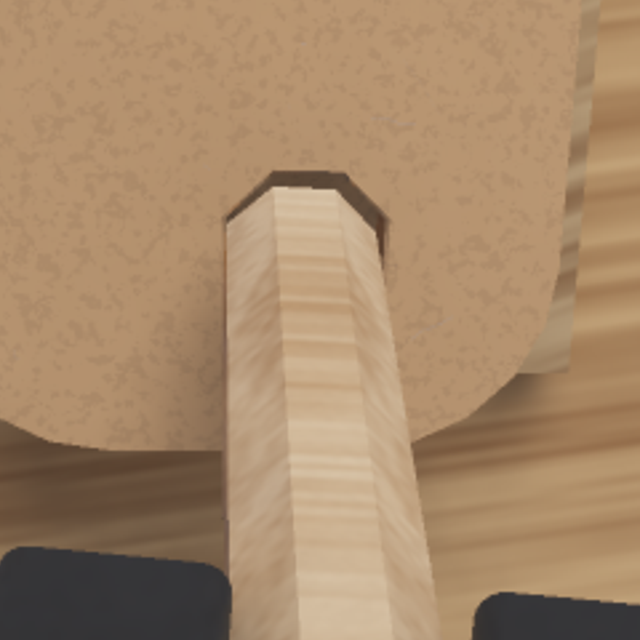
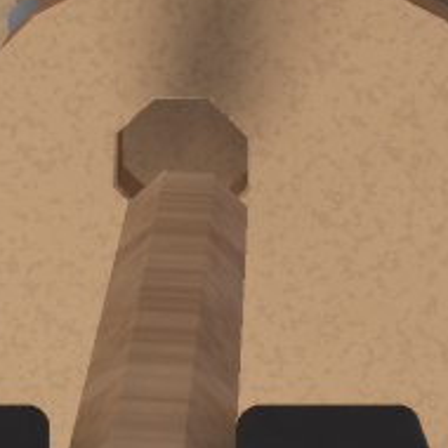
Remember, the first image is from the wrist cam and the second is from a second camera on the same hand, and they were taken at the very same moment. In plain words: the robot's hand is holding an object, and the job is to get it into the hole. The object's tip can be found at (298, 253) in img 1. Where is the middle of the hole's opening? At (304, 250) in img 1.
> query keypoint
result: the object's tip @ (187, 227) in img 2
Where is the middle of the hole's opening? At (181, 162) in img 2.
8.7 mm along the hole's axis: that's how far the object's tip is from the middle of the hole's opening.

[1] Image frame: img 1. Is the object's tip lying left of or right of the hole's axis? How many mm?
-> 0.5 mm left
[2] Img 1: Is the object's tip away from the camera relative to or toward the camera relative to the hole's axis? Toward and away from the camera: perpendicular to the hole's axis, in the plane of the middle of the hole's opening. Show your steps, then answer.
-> Img 1: leading end at (298, 253), hole at (304, 250)
Img 2: leading end at (187, 227), hole at (181, 162)
Let g be the gap along the axis, d the offset away from img 1's camera, and s the offset to the right in img 1
s ≈ -0.5 mm
In img 1 it looks 0.1 mm out along the axis: 0.37 g + 0.93 d = 0.1
In img 2 it looks 5.7 mm out along the axis: 0.36 g - 0.84 d + 0.41 s = 5.7
Solving: g = 8.6 mm, d = -3.3 mm
So: toward
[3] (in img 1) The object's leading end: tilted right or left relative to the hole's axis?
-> right
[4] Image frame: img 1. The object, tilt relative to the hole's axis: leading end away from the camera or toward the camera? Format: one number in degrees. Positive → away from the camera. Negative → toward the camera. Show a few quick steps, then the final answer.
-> Leading end at (298, 253)
30 mm back along its center line: (315, 460)
If it were straight, that would be at (335, 430)
The difference has a component of 25.2 px away from the camera
At about 14.69 px/mm, that's 25.2 / 14.69 = 1.7 mm
Its rear end leans asin(1.7 / 30) = 3° that way, so its leading end points toward the camera
So: -3
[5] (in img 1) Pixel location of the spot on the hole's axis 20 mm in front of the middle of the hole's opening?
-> (326, 353)
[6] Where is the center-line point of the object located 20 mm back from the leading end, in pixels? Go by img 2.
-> (176, 304)
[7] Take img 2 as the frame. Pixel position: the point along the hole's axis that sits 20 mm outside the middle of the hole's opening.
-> (161, 243)
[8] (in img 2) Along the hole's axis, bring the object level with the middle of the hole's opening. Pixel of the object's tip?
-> (194, 192)
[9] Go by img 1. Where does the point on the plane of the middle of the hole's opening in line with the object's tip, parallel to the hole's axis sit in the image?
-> (290, 213)
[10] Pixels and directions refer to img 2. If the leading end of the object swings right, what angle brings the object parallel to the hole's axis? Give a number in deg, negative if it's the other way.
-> 1
